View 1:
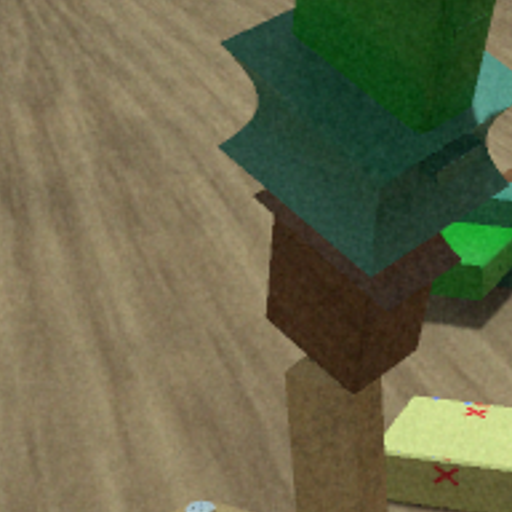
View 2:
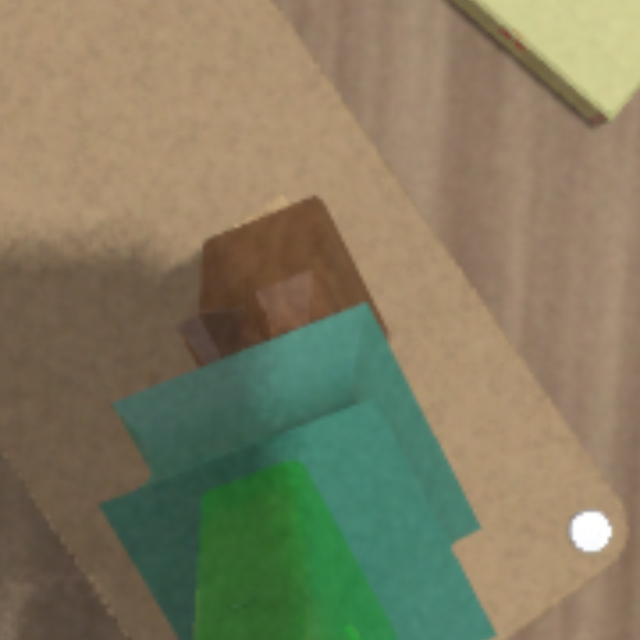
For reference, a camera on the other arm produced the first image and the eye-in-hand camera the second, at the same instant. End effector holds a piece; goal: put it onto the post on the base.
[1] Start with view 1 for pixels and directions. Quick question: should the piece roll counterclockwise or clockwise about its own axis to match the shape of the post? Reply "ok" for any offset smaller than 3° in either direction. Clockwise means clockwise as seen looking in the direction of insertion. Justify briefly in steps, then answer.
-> Across its leading end, its midline runs from (297, 294) to (387, 372)
Matched to the post, that would run from (290, 299) to (394, 366)
So it's rolled about 9° clockwise
So: counterclockwise

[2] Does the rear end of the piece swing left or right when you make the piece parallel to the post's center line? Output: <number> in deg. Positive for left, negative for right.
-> 7

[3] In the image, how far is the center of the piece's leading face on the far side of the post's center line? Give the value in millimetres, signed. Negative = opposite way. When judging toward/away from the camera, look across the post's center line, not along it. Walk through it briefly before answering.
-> Leading end at (342, 332), post at (332, 360)
Gap along the axis ≈ 5.3 mm
Pushed straight on, it lands at (344, 367)
Its miss has a component of 7.2 px to the near side
Scale that way ≈ 2.84 px/mm
Offset = 7.2 / 2.84 = 2.5 mm
So: -2.5

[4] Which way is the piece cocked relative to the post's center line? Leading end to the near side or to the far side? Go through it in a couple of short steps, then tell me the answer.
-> If it were straight, the piece would be seen about 67° from end-on
It's seen about 39° from end-on
Its rear end leans 67 - 39 = 28° to the near side, so its leading end points to the far side
So: far side

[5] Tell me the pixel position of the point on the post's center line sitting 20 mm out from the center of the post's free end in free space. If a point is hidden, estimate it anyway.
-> (323, 229)

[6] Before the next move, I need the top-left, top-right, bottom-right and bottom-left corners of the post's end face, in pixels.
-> (301, 358), (316, 350), (363, 362), (348, 371)

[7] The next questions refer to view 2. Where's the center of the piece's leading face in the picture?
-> (296, 288)

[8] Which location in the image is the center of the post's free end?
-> (286, 260)

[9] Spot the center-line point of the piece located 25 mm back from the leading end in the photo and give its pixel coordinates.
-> (298, 420)

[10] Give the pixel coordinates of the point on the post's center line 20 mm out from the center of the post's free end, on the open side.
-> (293, 257)

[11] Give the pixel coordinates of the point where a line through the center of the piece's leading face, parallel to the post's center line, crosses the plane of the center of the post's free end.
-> (294, 288)
